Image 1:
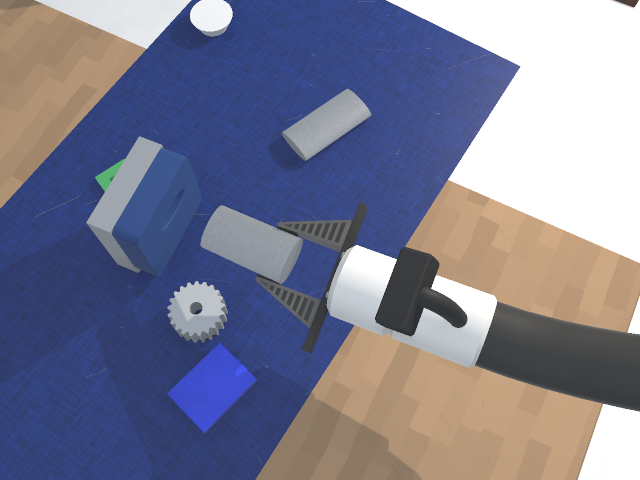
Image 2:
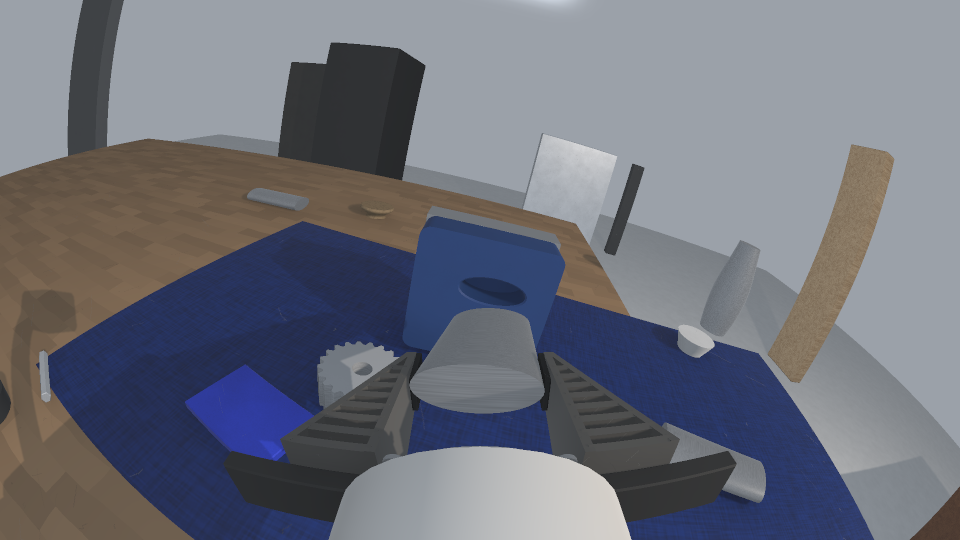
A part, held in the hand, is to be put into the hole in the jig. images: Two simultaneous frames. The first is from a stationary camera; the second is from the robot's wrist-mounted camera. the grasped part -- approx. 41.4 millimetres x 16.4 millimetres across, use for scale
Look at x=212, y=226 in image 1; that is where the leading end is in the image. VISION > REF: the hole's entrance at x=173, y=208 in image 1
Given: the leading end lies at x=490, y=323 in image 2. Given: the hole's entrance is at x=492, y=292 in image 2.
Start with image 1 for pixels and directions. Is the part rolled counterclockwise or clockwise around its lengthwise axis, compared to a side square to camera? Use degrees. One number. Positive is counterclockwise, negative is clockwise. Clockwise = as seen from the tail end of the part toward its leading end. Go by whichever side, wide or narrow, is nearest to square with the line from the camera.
-5
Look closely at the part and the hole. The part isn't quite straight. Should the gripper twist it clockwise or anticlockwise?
clockwise
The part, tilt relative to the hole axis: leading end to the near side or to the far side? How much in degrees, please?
far side, 18°
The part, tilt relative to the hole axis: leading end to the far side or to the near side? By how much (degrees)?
far side, 18°
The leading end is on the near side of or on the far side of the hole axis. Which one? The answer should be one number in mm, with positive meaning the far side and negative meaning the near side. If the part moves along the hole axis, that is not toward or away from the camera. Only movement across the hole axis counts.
-2.3
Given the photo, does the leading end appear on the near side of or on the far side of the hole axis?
near side
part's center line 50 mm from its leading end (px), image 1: x=256, y=245
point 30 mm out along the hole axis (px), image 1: x=203, y=220
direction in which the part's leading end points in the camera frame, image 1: [-0.82, -0.34, 0.46]
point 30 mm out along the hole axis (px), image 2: x=493, y=317
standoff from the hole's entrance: 40.2 mm
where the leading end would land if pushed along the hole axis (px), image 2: x=489, y=289
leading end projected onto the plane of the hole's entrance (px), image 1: x=172, y=210
